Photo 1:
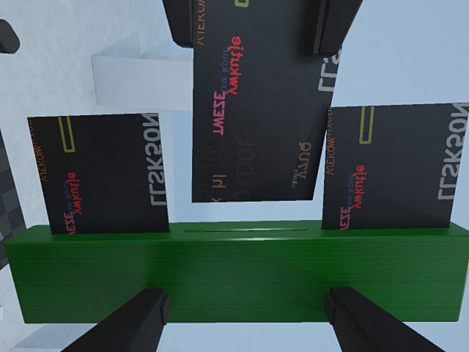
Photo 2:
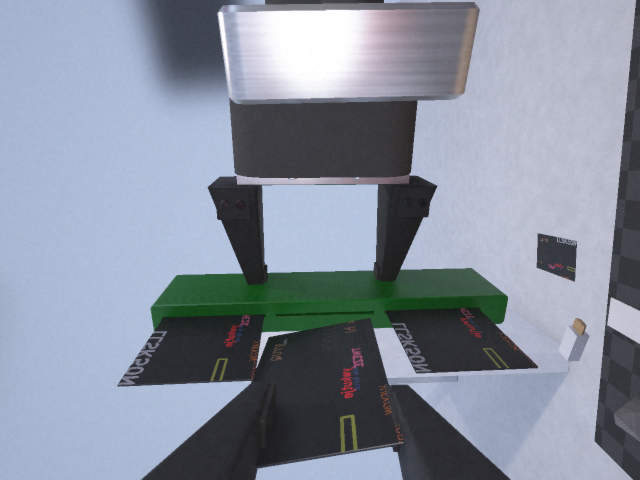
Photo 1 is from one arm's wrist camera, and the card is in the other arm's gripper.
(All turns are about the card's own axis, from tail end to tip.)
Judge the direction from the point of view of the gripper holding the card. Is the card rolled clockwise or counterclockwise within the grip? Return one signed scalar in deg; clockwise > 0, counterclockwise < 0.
-12.4
